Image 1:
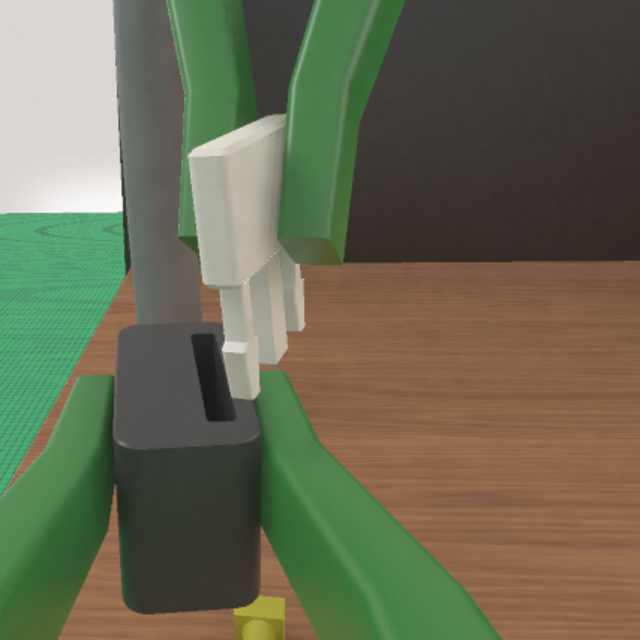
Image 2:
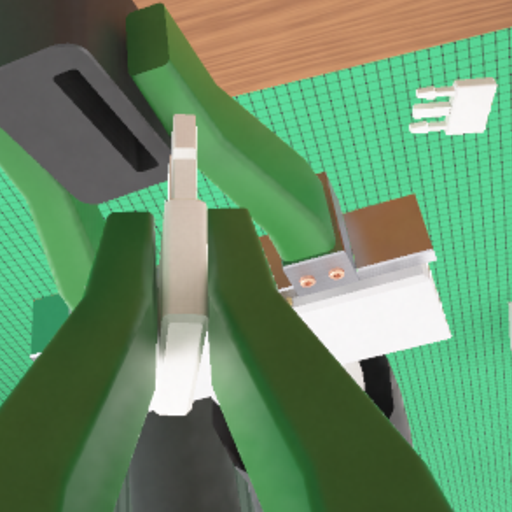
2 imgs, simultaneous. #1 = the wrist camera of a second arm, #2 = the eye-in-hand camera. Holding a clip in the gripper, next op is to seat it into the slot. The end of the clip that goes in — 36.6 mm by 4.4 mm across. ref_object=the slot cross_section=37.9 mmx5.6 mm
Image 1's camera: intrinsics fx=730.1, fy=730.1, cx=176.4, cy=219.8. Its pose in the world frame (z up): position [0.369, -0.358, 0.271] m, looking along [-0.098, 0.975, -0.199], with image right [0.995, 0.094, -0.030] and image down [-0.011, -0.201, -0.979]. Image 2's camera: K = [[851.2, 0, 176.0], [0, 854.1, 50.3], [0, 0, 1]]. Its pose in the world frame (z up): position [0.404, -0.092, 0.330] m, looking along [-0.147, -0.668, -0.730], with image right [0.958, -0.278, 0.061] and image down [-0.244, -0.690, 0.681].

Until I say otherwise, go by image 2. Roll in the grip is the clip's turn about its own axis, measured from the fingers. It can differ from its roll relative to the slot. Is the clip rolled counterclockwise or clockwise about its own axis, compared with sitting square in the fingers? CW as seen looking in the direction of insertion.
clockwise

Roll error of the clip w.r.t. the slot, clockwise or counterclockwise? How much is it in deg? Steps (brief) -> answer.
Across its leading end, its midline runs from [168, 163] to [189, 164]
Matched to the slot, that would run from [169, 166] to [188, 161]
So it's rolled about 28° clockwise
Answer: 28° clockwise

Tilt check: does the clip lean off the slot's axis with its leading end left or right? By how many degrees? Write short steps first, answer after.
Leading end at [179, 164]
30 mm back along its center line: [178, 299]
If it were straight, that would be at [195, 298]
The difference has a component of 16.8 px left
At about 5.46 px/mm, that's 16.8 / 5.46 = 3.1 mm
Its rear end leans asin(3.1 / 30) = 6° that way, so its leading end points right
Answer: 6° right

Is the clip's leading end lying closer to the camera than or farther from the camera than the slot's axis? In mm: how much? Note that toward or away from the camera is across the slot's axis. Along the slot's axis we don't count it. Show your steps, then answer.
Image 2: leading end at [179, 164], slot at [109, 124]
Image 1: leading end at [271, 357], slot at [211, 372]
Let g be the gap along the axis, d the offset away from image 2's camera, and s the offset to the right in image 2
s ≈ 13.7 mm
In image 2 it looks 9.0 mm out along the axis: 0.79 g + 0.62 d - 0.03 s = 9.0
In image 1 it looks 2.7 mm out along the axis: 0.88 g - 0.44 d - 0.14 s = 2.7
Solving: g = 7.8 mm, d = 5.2 mm
Answer: 5.2 mm farther
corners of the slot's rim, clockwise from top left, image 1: [189, 334], [214, 332], [237, 420], [207, 422]
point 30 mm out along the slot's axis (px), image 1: [209, 233]
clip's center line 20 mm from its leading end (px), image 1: [261, 257]
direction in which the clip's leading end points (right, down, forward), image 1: [0.12, 0.96, 0.23]
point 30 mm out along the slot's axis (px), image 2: [116, 253]
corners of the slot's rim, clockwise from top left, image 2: [50, 77], [75, 67], [160, 165], [138, 173]
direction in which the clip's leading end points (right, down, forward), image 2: [0.01, -0.73, 0.68]
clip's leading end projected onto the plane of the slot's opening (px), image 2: [175, 134]
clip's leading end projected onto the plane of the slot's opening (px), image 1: [270, 394]

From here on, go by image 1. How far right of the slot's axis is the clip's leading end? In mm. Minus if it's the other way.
11.9
